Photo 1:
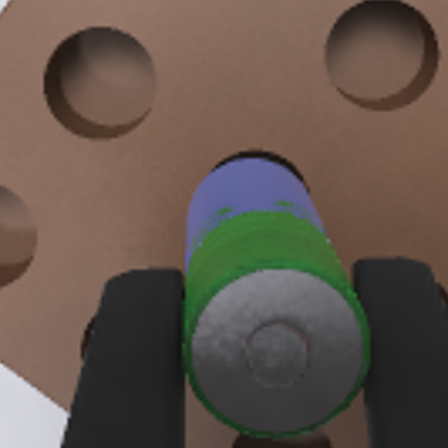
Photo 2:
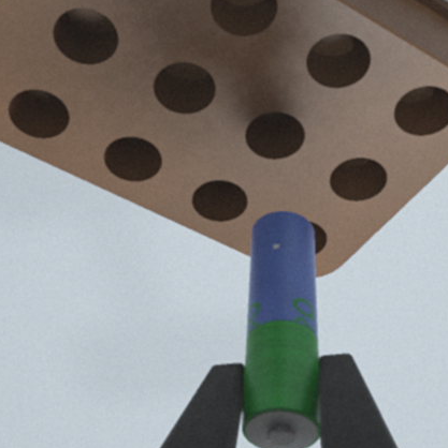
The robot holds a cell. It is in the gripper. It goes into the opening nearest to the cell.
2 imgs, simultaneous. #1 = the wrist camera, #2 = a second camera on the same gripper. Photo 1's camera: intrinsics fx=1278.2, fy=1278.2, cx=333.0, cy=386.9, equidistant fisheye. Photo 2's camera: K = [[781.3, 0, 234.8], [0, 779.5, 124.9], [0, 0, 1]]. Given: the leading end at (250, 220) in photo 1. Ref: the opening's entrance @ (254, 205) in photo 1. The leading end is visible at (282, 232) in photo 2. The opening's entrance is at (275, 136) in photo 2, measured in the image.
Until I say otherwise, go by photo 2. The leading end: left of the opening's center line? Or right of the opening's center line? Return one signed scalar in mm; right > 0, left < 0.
0.8
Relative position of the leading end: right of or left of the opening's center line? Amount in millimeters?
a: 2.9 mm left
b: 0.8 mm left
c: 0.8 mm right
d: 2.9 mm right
c
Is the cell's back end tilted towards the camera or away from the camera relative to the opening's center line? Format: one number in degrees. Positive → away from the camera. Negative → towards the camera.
0.3
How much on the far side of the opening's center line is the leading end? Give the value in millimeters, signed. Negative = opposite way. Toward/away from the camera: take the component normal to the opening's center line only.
4.3
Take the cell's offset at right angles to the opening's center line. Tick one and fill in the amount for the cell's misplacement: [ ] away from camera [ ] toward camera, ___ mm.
Away from camera, 4.3 mm
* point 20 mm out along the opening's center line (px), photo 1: (255, 237)
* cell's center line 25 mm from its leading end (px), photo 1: (261, 273)
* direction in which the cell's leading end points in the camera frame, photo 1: [-0.10, -0.32, 0.94]
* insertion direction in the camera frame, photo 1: [-0.06, -0.33, 0.94]
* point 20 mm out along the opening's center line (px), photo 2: (277, 187)
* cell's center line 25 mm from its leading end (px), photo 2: (282, 320)
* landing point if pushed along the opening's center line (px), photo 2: (278, 149)
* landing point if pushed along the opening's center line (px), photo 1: (250, 175)
